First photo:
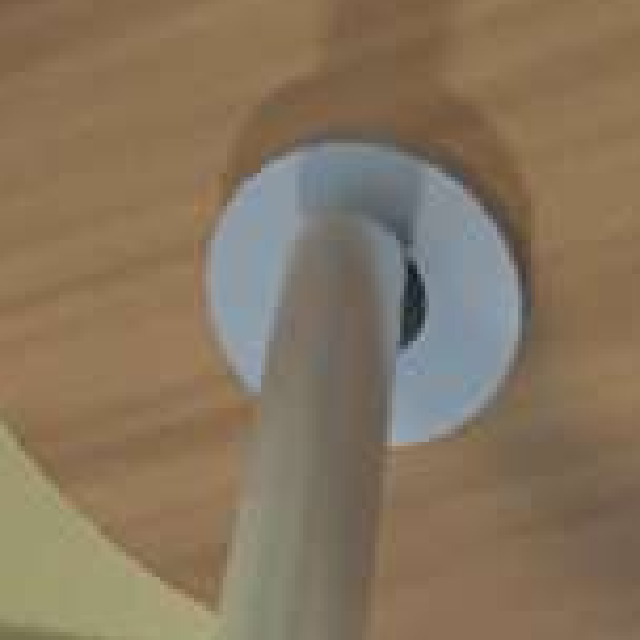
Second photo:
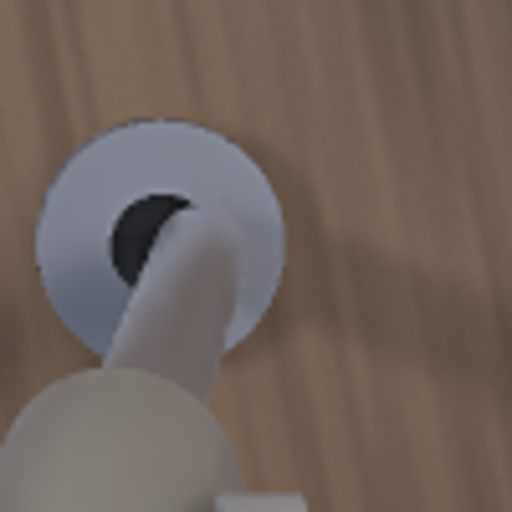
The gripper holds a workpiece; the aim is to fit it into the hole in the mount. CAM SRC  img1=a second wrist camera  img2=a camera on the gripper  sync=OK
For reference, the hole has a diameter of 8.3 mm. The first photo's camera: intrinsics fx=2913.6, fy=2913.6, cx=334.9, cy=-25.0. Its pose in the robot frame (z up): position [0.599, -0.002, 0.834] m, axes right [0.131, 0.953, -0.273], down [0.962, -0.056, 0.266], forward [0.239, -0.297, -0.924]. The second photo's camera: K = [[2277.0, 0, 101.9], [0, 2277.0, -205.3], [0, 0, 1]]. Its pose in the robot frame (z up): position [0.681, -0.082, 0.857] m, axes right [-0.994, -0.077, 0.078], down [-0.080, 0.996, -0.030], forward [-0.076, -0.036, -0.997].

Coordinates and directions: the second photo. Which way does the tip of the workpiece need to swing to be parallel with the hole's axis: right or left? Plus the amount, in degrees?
left, 13°
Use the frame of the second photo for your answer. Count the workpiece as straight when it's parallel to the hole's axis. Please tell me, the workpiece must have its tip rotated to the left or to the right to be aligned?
To the left.
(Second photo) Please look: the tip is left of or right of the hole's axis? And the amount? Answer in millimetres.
right, 3.0 mm
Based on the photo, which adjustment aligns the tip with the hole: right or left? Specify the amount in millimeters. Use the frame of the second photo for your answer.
left, 3.0 mm
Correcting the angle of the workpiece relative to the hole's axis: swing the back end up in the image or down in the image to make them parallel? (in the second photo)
up
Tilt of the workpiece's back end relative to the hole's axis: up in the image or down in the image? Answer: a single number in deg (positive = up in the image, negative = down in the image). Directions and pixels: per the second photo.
-8
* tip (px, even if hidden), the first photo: [345, 260]
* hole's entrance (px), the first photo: [361, 297]
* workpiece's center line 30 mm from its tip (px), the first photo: [298, 582]
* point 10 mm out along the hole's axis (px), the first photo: [315, 361]
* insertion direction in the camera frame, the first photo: [0.27, -0.27, 0.92]
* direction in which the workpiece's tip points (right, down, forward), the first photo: [0.08, -0.46, 0.89]
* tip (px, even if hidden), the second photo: [202, 250]
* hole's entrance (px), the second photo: [162, 245]
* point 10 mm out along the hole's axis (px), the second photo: [175, 268]
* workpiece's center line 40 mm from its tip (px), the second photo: [131, 452]
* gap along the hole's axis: 1.7 mm
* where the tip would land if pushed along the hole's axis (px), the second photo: [200, 246]
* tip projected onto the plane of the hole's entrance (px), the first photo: [352, 249]
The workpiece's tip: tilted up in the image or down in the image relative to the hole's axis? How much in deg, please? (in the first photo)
up, 11°
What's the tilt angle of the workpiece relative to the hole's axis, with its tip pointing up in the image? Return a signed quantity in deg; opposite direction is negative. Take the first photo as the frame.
11
